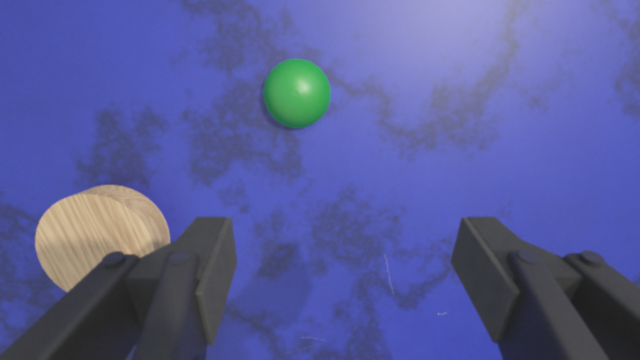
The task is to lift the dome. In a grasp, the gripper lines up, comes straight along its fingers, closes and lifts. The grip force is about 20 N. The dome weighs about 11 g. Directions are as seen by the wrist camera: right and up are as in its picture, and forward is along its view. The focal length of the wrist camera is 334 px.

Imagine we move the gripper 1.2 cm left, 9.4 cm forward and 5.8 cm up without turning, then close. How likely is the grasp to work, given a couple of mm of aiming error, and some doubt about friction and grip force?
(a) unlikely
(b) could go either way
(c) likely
a

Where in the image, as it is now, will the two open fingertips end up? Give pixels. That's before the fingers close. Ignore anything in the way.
(255, 111) and (370, 111)

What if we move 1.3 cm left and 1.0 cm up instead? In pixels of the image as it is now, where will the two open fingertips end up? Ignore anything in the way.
(192, 207) and (413, 207)
